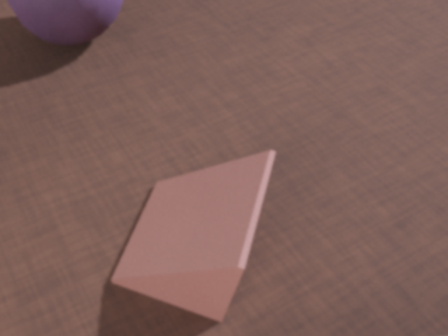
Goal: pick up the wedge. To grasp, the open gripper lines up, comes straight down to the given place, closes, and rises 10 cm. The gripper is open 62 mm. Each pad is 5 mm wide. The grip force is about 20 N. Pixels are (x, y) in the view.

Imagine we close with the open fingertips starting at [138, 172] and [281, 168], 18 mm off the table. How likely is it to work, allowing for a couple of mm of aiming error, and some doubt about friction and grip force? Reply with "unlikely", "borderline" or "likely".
unlikely
